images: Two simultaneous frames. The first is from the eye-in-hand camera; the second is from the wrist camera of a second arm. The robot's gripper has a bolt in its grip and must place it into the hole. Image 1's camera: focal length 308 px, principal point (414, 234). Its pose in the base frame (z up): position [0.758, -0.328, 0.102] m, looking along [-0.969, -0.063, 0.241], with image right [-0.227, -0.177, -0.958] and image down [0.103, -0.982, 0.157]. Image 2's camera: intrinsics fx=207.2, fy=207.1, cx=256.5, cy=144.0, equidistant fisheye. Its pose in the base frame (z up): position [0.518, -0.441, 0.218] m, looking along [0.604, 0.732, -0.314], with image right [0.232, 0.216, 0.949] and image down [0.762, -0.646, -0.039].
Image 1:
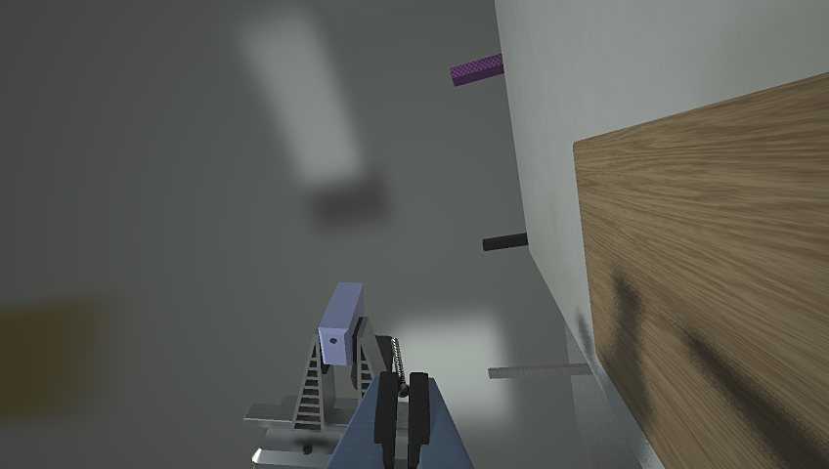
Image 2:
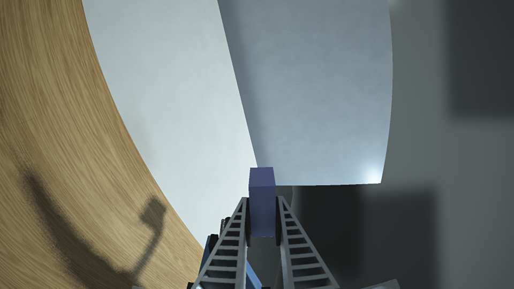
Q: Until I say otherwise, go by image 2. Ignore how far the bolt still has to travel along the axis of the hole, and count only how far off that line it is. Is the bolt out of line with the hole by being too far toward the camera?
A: No

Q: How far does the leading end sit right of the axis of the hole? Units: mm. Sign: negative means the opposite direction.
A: -27.0

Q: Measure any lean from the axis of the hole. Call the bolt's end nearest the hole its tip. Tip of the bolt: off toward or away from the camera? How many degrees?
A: Toward, 4°

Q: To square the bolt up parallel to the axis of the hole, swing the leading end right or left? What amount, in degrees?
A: left, 12°

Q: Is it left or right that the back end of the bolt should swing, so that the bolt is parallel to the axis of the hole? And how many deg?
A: right, 12°
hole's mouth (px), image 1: (333, 341)
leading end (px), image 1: (394, 340)
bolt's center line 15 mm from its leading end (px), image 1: (399, 368)
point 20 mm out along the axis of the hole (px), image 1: (319, 379)
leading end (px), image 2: (223, 220)
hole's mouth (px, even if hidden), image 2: (262, 221)
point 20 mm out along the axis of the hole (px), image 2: (263, 242)
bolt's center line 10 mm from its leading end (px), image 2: (222, 229)
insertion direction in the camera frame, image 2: [-0.03, -0.95, -0.30]
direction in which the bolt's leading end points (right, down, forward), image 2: [0.19, -0.92, -0.35]
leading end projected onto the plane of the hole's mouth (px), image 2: (222, 212)
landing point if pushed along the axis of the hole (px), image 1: (395, 329)
